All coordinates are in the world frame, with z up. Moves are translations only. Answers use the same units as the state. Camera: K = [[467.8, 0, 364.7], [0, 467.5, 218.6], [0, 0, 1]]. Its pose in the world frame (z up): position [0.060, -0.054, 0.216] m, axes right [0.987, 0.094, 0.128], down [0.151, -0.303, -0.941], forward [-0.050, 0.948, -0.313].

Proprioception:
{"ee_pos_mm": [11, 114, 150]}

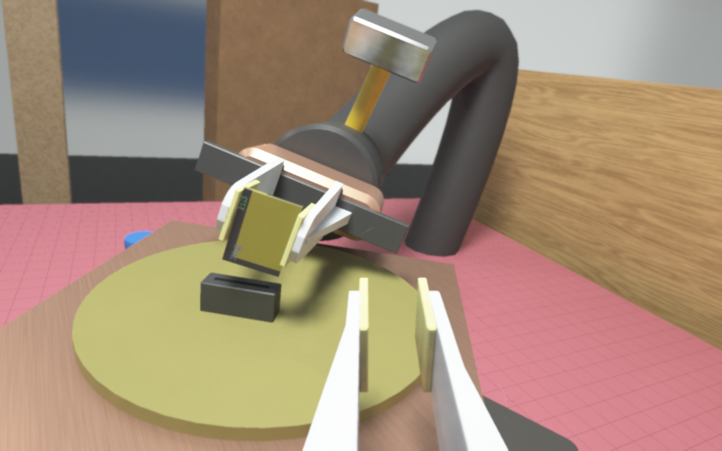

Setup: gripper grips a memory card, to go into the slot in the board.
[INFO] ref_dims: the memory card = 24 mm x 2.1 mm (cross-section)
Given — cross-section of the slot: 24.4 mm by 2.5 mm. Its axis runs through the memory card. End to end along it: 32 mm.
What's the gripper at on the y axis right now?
114 mm

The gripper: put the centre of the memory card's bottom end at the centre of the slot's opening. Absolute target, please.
[5, 121, 139]

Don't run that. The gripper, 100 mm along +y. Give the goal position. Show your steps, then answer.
Now at [11, 114, 150]
Move by [0, 100, 0]
x: 11 + 0 = 11
y: 114 + 100 = 214
z: 150 + 0 = 150
Final answer: [11, 214, 150]
